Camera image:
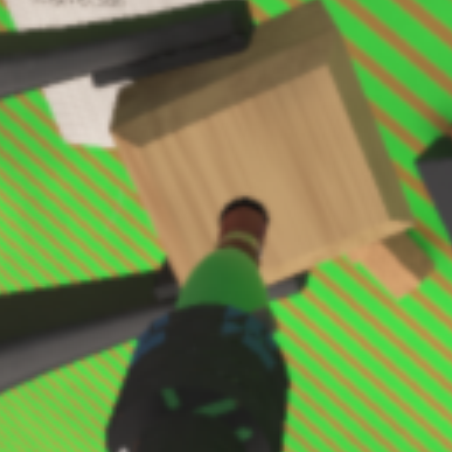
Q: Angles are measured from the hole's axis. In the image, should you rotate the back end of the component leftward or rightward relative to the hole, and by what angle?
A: Rightward, 7°
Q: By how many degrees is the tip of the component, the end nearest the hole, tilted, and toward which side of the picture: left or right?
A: 7° to the right
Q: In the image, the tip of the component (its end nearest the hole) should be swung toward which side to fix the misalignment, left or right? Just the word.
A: left
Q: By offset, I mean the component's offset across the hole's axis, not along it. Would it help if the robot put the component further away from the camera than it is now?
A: Yes
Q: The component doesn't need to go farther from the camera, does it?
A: Yes, it does.
